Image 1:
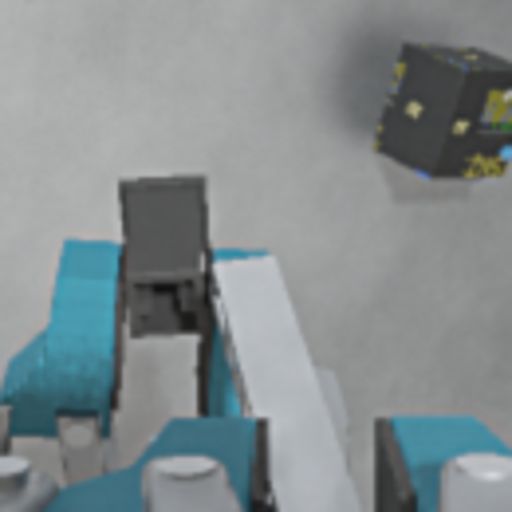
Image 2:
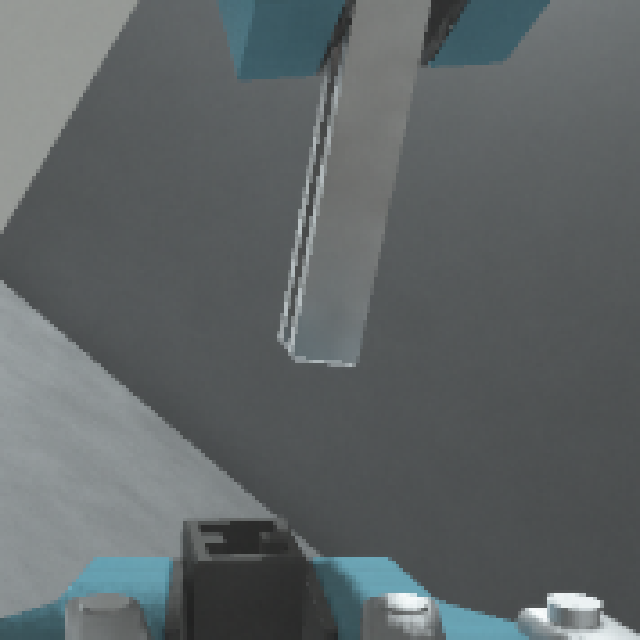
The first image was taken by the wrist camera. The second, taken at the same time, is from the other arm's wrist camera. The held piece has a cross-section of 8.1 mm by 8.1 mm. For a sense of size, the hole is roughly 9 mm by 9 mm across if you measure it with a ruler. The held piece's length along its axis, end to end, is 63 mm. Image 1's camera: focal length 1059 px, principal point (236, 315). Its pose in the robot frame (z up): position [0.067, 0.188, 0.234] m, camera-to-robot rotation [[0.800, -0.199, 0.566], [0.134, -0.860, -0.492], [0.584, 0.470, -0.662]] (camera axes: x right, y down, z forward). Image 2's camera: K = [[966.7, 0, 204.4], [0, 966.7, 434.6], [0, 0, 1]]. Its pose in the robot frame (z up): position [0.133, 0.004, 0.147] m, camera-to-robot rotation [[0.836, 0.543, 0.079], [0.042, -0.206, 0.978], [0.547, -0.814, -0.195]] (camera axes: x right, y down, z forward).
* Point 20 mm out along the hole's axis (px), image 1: (167, 388)
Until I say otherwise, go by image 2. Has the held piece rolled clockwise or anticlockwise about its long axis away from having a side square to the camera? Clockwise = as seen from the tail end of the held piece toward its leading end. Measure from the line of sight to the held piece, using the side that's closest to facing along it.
Anticlockwise
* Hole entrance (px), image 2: (242, 537)
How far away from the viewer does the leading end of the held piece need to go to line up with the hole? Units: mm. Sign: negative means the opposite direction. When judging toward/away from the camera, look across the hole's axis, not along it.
-17.4
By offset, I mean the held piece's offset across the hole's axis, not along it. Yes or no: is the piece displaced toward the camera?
No
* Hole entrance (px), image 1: (166, 306)
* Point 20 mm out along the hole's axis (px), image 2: (248, 362)
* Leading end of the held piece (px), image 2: (316, 354)
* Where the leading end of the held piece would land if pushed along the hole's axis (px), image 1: (235, 215)
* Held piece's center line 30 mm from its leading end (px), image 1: (292, 445)
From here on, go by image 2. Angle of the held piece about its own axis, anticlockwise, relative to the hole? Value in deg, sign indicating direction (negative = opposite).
0
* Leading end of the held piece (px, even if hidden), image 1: (243, 281)
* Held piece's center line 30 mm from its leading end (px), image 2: (364, 99)
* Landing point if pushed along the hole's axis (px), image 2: (308, 487)
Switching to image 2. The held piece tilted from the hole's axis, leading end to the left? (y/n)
Yes
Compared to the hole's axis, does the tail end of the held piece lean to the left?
No
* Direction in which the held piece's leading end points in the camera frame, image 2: [-0.14, 0.92, 0.35]
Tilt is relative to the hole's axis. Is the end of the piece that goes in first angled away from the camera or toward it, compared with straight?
away
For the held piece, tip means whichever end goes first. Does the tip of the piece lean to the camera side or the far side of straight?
It leans to the far side, by 3°.
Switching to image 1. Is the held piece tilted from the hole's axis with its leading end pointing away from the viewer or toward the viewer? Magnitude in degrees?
Toward, 5 degrees
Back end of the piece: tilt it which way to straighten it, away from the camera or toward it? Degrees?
Toward the camera, 5°
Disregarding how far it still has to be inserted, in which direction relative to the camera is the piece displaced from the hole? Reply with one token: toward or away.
toward
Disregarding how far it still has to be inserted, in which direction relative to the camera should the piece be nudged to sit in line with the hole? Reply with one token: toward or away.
away
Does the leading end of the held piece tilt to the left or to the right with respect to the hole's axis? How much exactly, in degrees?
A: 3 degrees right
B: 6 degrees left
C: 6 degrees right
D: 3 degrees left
B
